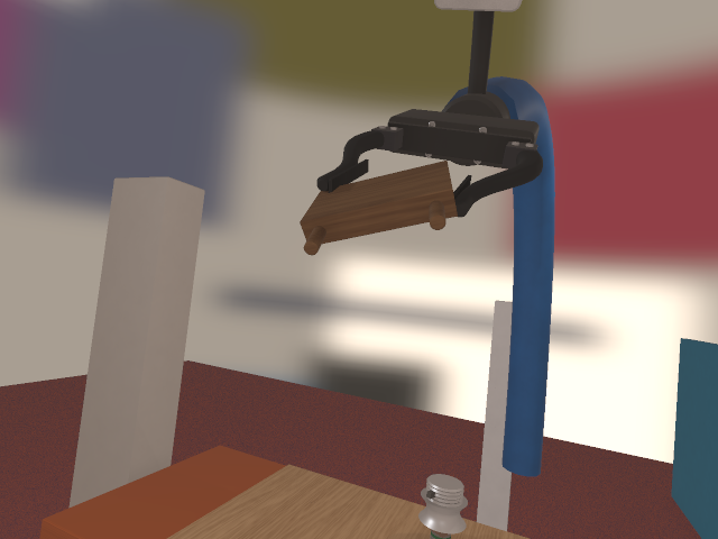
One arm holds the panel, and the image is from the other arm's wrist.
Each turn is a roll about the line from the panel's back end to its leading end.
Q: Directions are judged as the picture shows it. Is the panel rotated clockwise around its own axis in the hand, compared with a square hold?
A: No
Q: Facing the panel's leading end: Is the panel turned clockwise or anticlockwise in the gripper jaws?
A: Anticlockwise
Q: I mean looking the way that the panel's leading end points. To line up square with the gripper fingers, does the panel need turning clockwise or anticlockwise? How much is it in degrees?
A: Anticlockwise, 18°
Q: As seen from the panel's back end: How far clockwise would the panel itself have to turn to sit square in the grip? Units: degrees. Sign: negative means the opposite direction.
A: -18
